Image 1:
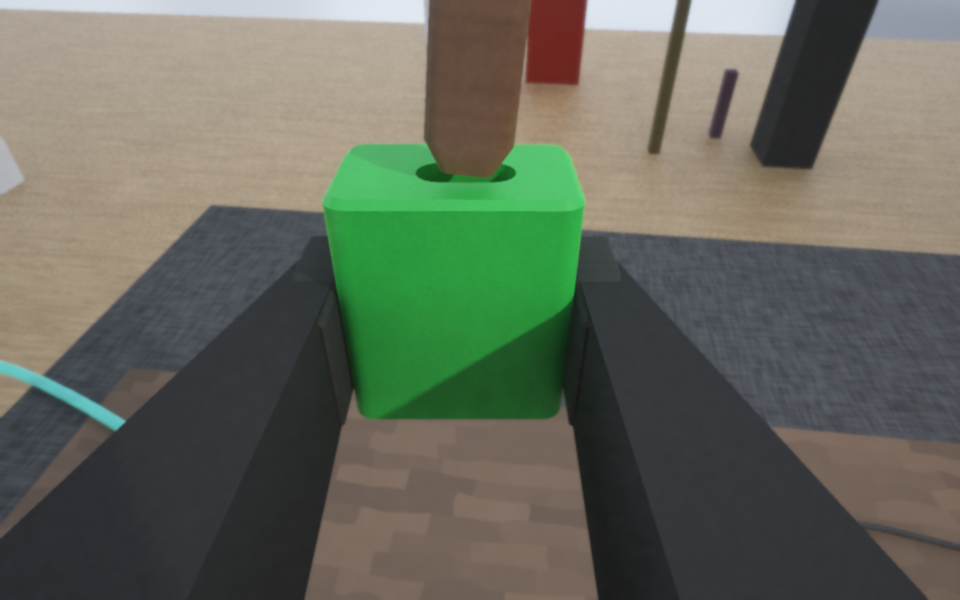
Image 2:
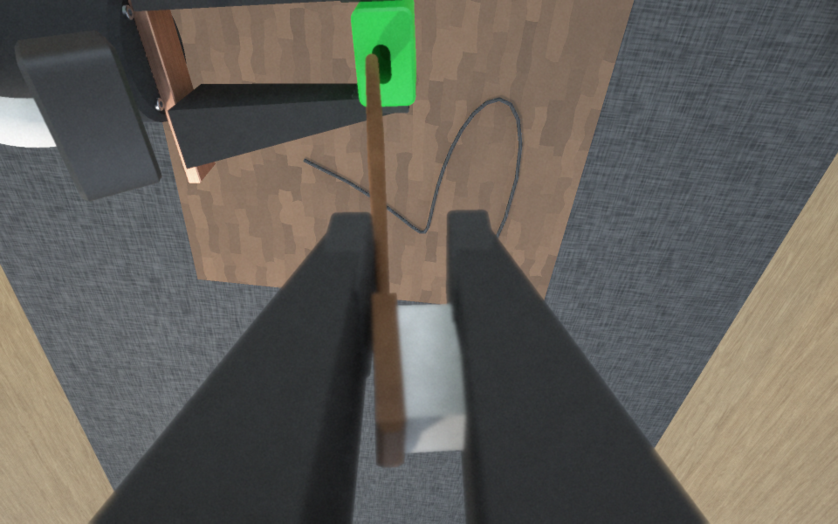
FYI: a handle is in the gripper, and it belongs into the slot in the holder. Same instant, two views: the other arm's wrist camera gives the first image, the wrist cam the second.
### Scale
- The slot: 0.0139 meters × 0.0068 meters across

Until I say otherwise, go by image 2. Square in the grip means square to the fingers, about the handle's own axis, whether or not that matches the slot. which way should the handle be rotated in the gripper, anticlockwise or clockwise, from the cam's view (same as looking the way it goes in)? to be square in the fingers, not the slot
anticlockwise
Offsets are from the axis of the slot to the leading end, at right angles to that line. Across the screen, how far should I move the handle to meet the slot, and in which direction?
3.7 mm to the right
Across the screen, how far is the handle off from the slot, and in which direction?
3.7 mm to the left
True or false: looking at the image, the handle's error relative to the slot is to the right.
False
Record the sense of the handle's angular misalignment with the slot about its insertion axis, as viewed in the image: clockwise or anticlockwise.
clockwise
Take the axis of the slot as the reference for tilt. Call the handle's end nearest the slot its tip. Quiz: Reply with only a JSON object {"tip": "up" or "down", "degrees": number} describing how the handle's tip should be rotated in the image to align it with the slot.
{"tip": "down", "degrees": 5}
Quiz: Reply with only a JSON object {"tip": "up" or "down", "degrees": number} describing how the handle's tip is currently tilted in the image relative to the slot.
{"tip": "up", "degrees": 5}
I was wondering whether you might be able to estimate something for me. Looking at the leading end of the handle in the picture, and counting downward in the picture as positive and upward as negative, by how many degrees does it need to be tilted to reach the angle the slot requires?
+5°
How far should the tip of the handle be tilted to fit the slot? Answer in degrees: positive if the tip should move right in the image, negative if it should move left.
+5°
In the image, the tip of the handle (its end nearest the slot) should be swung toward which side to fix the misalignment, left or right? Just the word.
right
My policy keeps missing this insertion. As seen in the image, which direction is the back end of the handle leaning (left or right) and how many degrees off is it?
Right, 5 degrees
